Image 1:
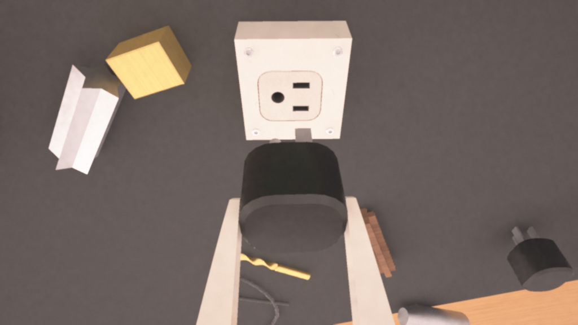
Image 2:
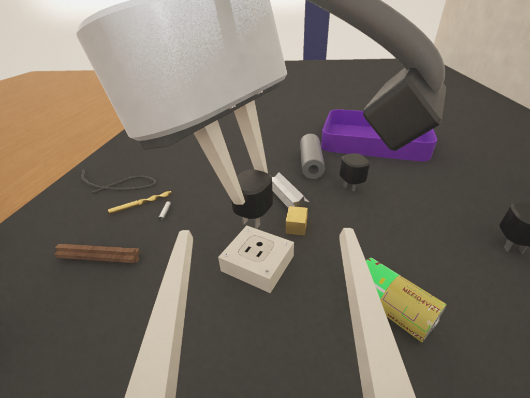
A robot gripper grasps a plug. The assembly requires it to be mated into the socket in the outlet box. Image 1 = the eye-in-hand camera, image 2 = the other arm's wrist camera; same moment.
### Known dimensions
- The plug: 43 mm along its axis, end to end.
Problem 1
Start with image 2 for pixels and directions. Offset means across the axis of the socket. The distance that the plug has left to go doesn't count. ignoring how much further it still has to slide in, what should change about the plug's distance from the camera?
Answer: make it closer

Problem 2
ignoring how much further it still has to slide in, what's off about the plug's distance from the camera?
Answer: it's too far

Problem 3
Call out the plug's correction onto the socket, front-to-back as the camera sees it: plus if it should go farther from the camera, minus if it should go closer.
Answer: -0.8 mm
